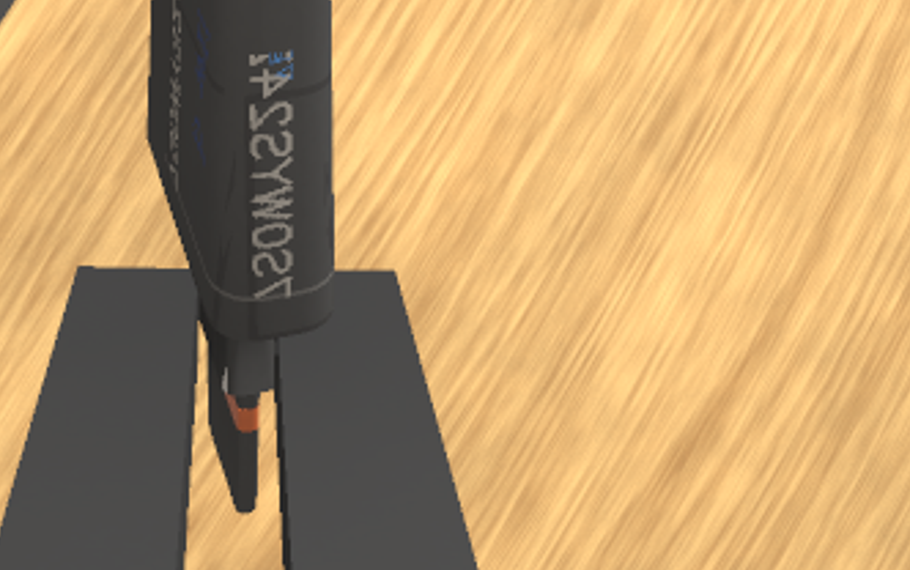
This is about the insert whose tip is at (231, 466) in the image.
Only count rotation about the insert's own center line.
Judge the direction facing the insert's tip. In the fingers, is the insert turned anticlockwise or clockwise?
Clockwise

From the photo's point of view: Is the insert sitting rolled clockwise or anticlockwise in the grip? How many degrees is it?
15 degrees anticlockwise

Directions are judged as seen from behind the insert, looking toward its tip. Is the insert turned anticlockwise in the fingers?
Yes
